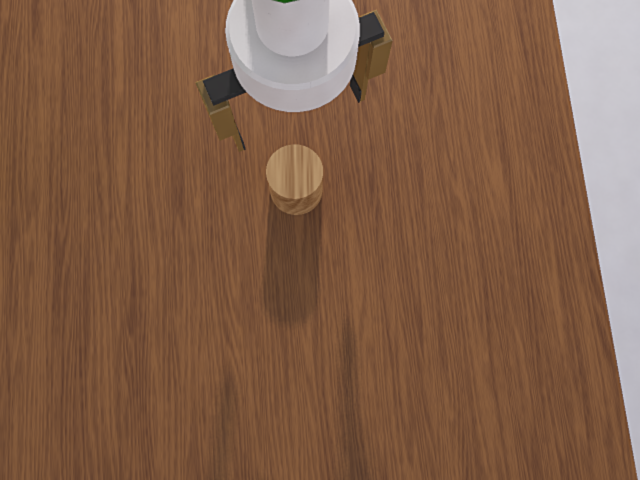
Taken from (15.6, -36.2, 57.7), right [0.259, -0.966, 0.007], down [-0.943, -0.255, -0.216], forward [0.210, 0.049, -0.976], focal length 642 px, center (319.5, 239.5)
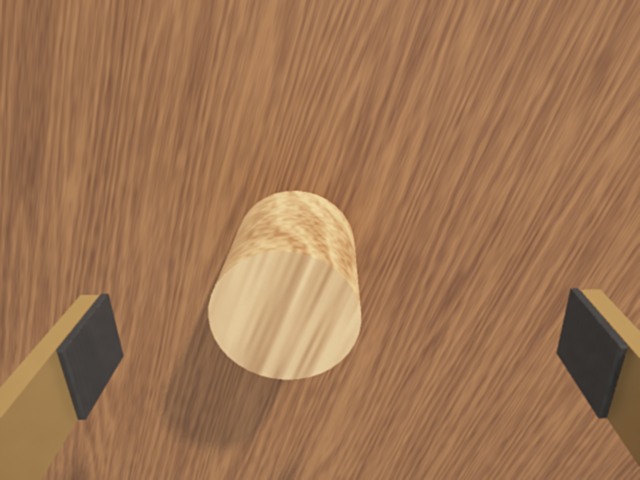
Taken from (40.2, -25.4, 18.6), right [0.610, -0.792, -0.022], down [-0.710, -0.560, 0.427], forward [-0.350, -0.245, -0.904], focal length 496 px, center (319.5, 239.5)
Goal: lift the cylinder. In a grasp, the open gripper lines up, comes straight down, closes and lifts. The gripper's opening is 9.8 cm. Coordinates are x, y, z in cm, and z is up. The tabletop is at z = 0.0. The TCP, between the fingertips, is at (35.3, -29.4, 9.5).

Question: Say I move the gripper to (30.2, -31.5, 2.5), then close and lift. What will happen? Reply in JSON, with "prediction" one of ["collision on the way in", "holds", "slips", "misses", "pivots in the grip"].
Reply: {"prediction": "slips"}

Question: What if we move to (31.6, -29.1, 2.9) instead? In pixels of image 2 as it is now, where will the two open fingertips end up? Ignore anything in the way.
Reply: (133, 281) and (401, 277)
